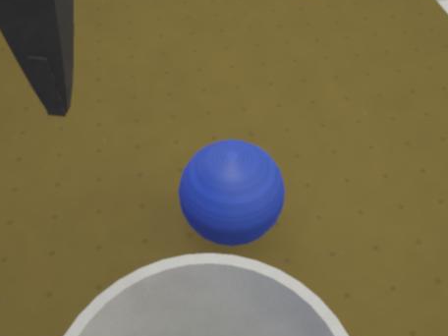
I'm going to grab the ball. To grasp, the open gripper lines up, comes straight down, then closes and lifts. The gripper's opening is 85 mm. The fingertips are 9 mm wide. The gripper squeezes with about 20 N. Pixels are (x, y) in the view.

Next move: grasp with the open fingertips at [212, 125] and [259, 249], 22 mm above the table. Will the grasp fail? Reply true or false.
false
